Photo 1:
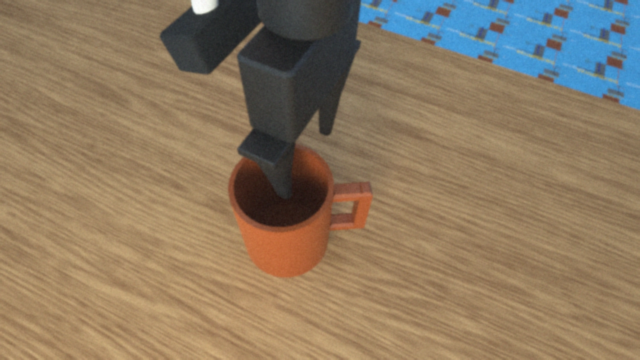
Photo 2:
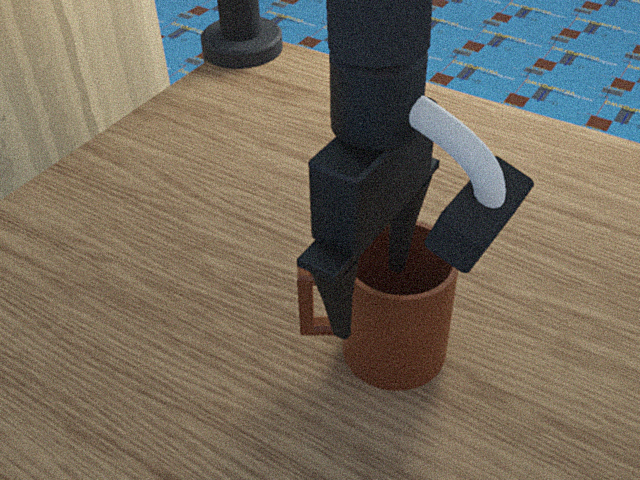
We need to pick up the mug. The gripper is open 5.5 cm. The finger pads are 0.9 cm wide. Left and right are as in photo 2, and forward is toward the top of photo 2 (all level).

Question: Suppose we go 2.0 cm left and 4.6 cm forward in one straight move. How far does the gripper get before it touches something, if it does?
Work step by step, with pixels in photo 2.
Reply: Path of the gripper's tip: [370, 299] to [334, 246]
Height above the table: 7.5 cm to 7.5 cm
After 2.4 cm, a finger hits the mug at [376, 225].
Answer: About 2.4 cm
